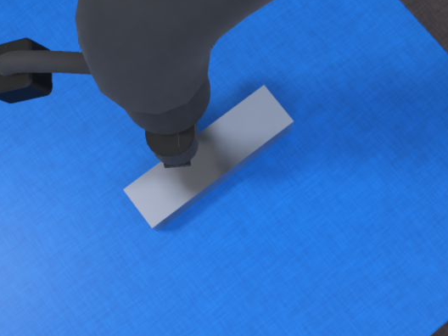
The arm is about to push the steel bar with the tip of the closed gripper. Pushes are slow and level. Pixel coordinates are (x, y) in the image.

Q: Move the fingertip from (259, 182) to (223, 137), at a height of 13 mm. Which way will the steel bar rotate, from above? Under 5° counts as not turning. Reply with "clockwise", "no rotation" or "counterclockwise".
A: counterclockwise

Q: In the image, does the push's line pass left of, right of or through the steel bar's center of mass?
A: Right of it

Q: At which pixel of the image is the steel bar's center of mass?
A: (210, 158)

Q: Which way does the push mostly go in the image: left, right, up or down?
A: up
